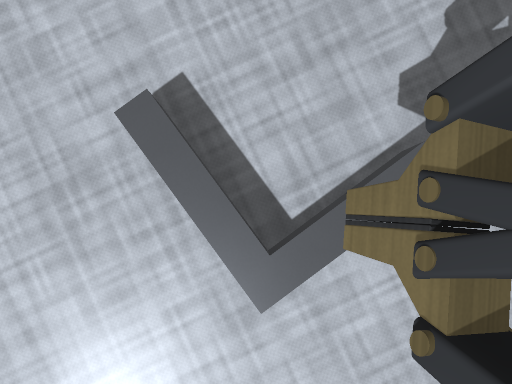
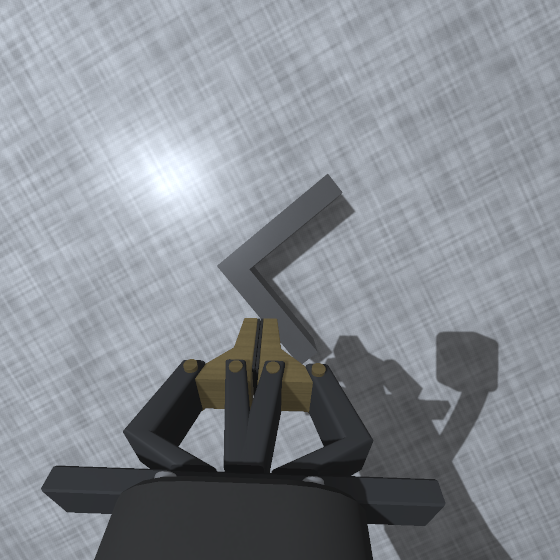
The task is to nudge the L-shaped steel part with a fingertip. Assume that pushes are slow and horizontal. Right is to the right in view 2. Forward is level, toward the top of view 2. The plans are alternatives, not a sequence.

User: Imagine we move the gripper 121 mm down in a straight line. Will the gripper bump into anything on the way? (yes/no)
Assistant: yes

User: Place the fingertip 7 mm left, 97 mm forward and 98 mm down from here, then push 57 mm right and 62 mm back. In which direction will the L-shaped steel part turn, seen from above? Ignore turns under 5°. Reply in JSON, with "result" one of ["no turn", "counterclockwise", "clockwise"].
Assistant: {"result": "clockwise"}

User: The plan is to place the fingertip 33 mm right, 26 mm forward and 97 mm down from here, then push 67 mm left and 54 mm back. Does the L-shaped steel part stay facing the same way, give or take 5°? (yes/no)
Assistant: no

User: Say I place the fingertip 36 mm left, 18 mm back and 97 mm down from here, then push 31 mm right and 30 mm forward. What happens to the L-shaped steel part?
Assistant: It slides along with almost no turn.

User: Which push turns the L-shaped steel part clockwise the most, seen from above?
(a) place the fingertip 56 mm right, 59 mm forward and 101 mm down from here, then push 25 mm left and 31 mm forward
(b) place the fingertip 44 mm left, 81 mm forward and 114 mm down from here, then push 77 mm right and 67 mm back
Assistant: (b)

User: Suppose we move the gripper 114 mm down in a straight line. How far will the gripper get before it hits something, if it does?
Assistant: About 87 mm

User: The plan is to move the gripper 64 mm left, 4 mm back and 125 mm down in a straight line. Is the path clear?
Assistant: No.
